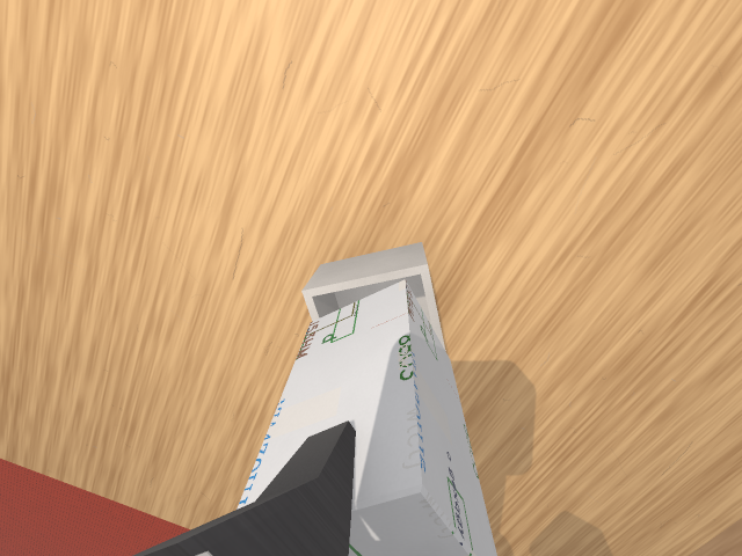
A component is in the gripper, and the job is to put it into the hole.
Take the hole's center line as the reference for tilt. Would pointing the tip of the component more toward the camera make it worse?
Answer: Yes
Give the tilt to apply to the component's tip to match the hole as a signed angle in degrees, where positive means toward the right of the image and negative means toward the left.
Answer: +2°
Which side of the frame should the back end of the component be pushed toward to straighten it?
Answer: Left
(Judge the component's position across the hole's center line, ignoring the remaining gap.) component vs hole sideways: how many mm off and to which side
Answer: 1.9 mm, right
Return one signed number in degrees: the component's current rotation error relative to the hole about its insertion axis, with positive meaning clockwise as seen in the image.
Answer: -14
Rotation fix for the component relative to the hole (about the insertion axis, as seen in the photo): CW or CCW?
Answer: CW
